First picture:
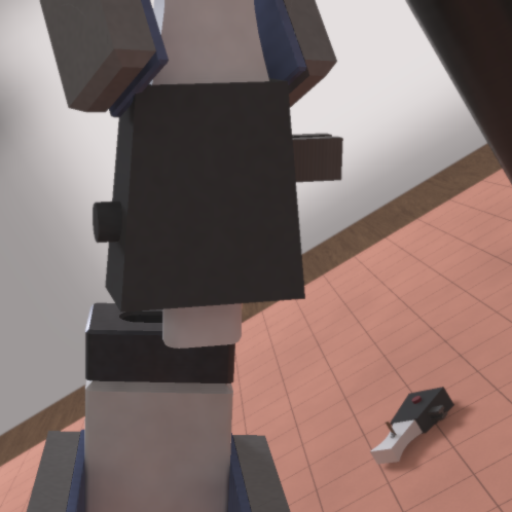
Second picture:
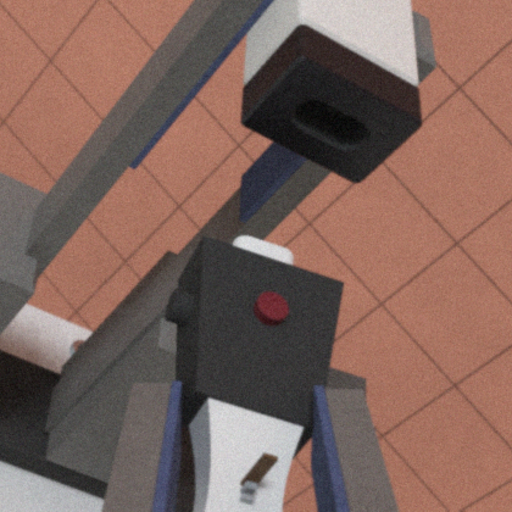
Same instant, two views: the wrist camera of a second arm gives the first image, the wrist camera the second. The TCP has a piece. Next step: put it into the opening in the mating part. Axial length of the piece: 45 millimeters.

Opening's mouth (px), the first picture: x=160, y=316
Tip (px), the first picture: x=202, y=341
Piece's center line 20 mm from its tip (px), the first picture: x=202, y=144
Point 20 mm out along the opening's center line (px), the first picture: x=164, y=153
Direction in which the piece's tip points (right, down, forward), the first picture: [0.02, 0.97, 0.26]
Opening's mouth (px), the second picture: x=330, y=125
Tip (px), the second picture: x=263, y=249
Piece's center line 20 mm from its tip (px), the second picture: x=250, y=381
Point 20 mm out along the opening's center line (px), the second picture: x=332, y=256
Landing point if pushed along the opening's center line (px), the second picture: x=264, y=231
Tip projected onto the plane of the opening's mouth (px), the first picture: x=201, y=370
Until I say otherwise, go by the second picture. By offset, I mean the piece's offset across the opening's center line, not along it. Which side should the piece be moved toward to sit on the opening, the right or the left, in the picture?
right
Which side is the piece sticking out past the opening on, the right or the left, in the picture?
left
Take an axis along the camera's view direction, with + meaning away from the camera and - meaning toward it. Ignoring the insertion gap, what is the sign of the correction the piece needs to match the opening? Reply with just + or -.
-
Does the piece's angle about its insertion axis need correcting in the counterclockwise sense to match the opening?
No.
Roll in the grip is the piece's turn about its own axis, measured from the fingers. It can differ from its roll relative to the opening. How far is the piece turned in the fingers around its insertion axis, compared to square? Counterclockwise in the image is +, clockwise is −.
-20°
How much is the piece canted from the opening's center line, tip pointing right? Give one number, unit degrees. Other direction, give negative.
2
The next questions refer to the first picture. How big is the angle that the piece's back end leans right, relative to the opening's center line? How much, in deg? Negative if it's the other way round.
-2
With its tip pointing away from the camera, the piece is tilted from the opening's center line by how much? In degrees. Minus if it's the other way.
1
